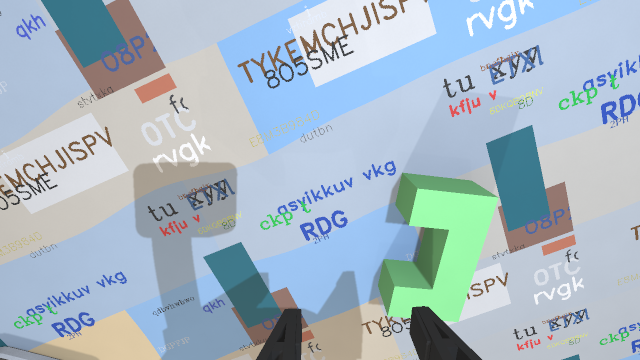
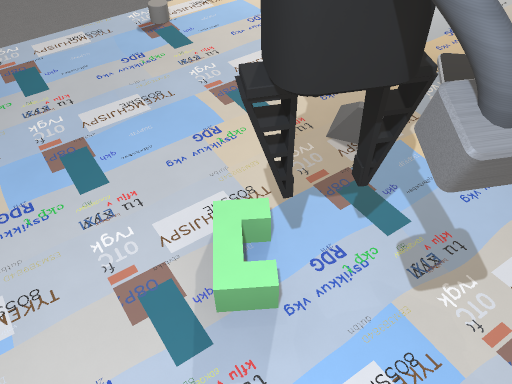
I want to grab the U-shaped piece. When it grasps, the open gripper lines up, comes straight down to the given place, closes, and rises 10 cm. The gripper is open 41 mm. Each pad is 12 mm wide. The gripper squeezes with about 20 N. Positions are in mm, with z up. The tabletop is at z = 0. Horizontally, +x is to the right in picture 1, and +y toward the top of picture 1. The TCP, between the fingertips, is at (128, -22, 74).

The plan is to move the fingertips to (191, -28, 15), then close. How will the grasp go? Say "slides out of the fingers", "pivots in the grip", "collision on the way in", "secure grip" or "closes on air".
secure grip

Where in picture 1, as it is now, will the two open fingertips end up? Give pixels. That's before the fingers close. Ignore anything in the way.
(415, 250) and (486, 249)

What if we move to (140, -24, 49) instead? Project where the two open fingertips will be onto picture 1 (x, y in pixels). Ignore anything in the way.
(329, 283) and (419, 282)

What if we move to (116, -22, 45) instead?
(276, 275) and (364, 273)
